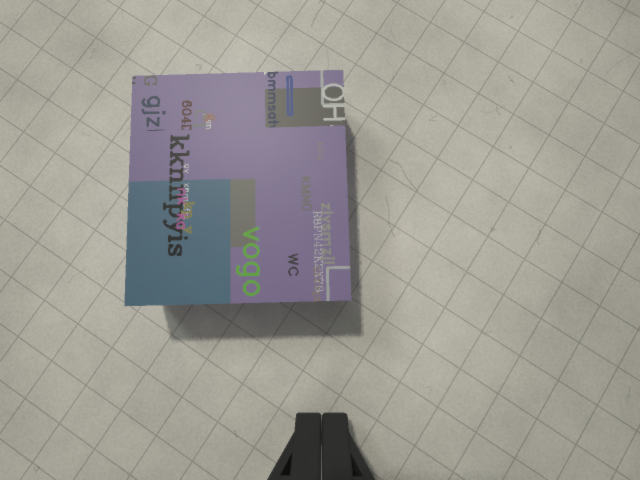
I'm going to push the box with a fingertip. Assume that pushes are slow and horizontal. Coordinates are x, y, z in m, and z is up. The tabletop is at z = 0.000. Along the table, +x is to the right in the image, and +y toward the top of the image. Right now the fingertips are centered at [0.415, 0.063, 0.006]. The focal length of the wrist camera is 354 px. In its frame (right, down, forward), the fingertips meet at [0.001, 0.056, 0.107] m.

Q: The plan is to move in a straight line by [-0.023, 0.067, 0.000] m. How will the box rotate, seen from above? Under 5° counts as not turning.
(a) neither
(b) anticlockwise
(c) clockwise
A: a

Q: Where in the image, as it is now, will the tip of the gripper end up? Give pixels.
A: [251, 208]

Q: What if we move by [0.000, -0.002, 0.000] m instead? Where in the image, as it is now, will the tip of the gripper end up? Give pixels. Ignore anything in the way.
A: [321, 430]
